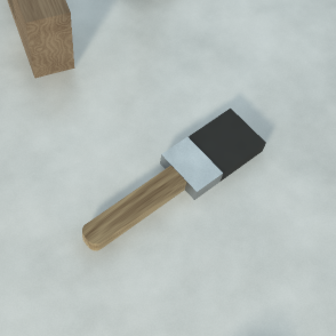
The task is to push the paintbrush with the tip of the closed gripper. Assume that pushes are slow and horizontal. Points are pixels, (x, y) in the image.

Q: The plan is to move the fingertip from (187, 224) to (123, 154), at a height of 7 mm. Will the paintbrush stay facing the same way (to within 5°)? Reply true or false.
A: false
